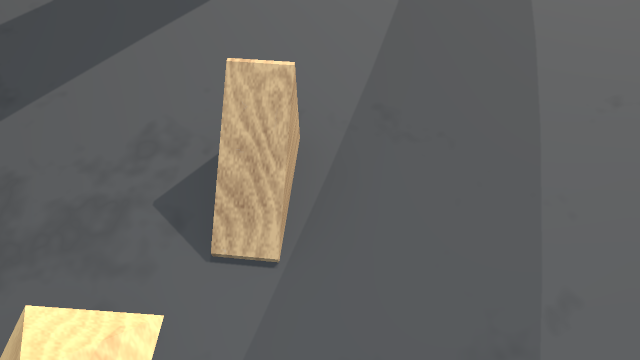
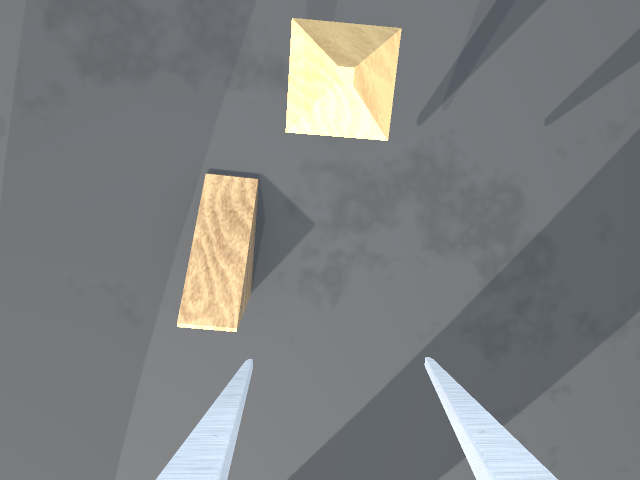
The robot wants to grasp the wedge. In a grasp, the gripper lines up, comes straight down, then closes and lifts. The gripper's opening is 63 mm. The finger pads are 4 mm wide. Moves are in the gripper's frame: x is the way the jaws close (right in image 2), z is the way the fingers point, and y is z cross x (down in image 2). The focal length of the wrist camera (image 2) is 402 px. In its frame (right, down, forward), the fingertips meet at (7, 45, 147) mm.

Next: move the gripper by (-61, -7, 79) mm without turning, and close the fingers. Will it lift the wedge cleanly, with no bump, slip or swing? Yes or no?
Yes

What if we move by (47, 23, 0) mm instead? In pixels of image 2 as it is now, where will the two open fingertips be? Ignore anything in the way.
(379, 415) and (541, 413)

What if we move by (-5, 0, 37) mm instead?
(254, 318) and (393, 317)

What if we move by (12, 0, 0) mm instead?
(285, 362) and (457, 361)

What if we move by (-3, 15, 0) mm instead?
(246, 398) and (414, 396)

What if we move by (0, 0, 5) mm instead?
(254, 355) and (421, 353)

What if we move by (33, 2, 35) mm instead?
(338, 323) and (476, 322)

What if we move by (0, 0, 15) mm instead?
(258, 342) and (414, 340)

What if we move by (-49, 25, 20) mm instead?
(147, 390) and (295, 388)
